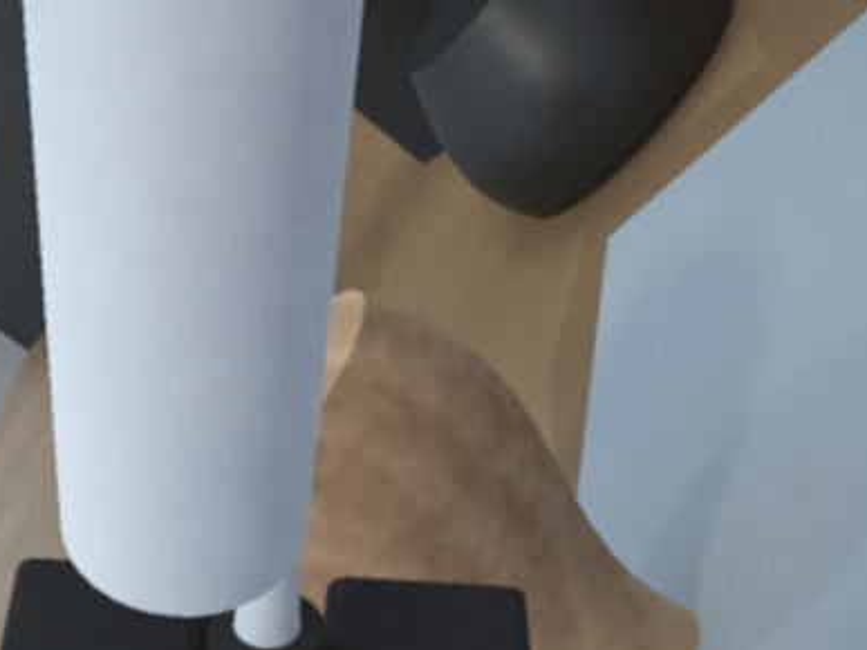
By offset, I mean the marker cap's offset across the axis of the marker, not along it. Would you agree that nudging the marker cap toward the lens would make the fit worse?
Yes
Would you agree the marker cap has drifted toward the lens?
Yes
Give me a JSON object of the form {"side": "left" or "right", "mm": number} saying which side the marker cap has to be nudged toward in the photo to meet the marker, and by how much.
{"side": "right", "mm": 3.9}
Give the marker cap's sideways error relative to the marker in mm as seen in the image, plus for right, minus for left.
-3.9 mm
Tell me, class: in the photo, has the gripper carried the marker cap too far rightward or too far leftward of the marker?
It has carried it too far leftward.
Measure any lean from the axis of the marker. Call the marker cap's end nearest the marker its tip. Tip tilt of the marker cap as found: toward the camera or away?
As found, the tip is tilted 10° away from the camera.
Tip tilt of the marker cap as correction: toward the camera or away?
As correction, the tip should be tilted 10° toward the camera.
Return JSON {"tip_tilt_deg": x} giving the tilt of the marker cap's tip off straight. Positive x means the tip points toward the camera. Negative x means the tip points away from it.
{"tip_tilt_deg": -10}
